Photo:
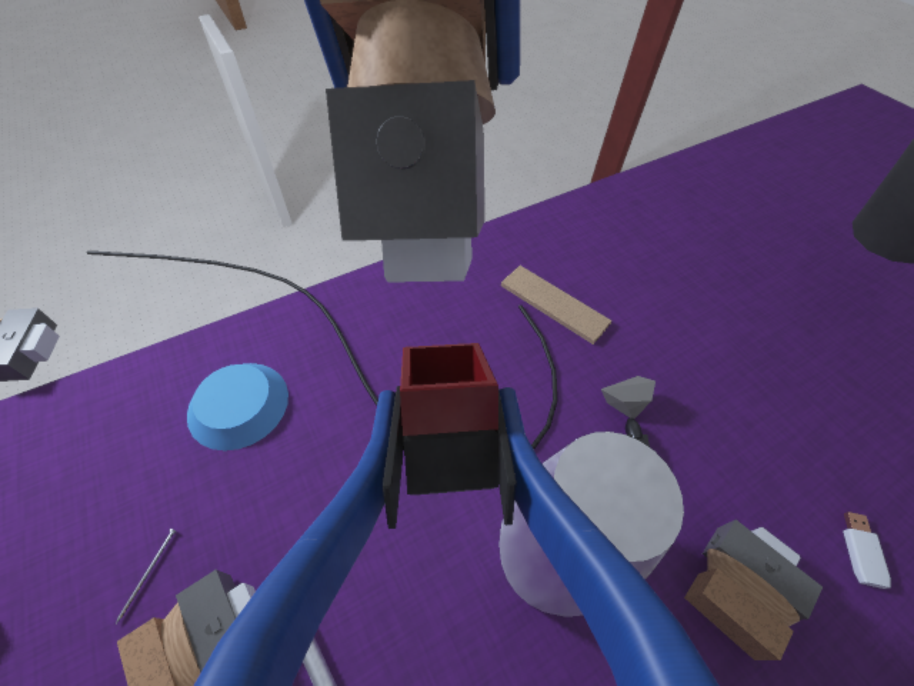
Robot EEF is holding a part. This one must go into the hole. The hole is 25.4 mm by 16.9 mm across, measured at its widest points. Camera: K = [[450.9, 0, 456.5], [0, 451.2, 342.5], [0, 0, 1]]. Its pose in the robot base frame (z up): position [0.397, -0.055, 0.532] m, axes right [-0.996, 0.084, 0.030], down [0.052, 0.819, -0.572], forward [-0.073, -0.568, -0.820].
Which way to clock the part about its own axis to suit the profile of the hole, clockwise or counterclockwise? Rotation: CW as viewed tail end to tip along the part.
Counterclockwise

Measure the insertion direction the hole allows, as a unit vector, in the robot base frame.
[0.00, 0.61, -0.79]

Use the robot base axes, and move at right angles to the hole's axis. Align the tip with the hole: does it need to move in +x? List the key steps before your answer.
Move right ≈ 1.9 mm, along [-1.00, 0.03, 0.02]
Move away from the camera ≈ -1.0 mm, along [-0.04, -0.79, -0.61]
x: 1.9 × -1.0 + -1.0 × -0.04 = -1.9 mm
=> No

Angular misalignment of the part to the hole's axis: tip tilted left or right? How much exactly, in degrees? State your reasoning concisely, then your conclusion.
Tip at (433, 272)
50 mm back along its center line: (420, 14)
If it were straight, that would be at (421, 15)
The difference has a component of 1.2 px left
At about 5.15 px/mm, that's 1.2 / 5.15 = 0.2 mm
Its tail end leans asin(0.2 / 50) = 0° that way
=> 0 deg

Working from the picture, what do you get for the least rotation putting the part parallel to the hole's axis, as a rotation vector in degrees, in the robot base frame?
[0, 0, 0]

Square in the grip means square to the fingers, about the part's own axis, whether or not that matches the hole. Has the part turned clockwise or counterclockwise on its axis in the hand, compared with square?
Counterclockwise

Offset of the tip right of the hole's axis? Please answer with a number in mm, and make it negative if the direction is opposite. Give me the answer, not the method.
-1.9

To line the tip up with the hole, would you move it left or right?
Right

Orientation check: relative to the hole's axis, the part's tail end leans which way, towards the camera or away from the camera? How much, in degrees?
0 deg

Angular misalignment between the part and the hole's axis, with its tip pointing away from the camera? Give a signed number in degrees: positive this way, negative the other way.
0

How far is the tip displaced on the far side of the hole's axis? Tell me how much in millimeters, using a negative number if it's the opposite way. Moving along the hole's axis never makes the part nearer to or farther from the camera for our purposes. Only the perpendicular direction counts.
1.0
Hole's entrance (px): (444, 362)
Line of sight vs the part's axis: 81 deg
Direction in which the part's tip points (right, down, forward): [0.03, 0.95, 0.31]
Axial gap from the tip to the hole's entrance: 21.8 mm
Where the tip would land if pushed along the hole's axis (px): (437, 361)
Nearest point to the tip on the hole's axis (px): (441, 272)
